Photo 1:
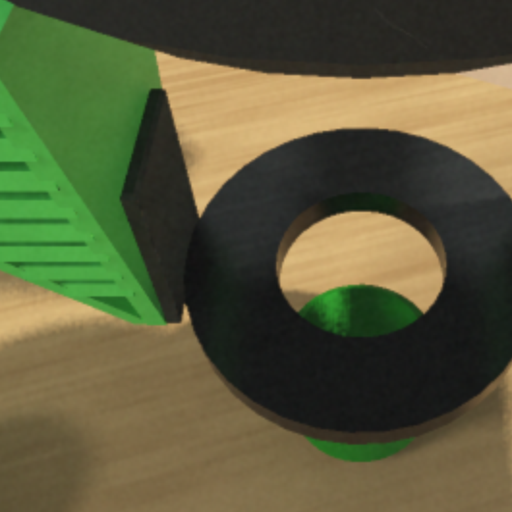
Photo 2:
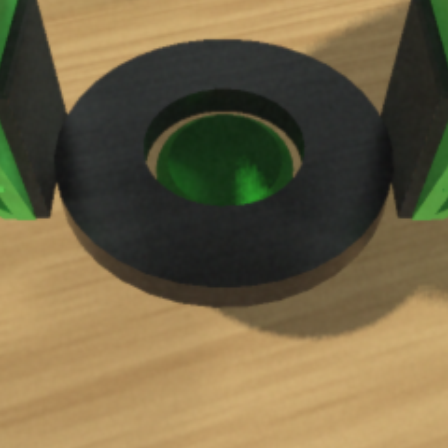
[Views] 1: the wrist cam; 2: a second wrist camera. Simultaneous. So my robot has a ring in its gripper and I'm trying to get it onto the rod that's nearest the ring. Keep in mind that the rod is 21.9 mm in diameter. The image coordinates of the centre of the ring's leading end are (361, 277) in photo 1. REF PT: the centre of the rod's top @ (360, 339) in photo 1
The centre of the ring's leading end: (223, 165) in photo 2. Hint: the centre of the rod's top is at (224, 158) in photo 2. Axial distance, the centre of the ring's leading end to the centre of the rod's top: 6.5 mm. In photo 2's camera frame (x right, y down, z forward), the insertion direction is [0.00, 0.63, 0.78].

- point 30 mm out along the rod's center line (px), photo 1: (360, 197)
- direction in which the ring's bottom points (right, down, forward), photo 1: [0.00, 0.55, 0.83]
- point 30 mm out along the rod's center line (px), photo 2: (225, 14)
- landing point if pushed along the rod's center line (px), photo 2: (223, 190)
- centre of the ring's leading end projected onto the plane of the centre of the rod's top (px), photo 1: (361, 303)

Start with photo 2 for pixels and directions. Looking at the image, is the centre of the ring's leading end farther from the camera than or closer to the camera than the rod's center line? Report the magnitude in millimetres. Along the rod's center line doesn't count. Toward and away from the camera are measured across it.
6.1 mm closer

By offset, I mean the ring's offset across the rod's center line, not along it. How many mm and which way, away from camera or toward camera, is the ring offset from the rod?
6.1 mm toward the camera.

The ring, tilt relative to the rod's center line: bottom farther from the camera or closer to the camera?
closer

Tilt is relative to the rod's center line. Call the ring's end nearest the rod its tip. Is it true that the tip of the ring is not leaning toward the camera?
No

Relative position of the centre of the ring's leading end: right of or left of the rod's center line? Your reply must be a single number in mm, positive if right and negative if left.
-0.1
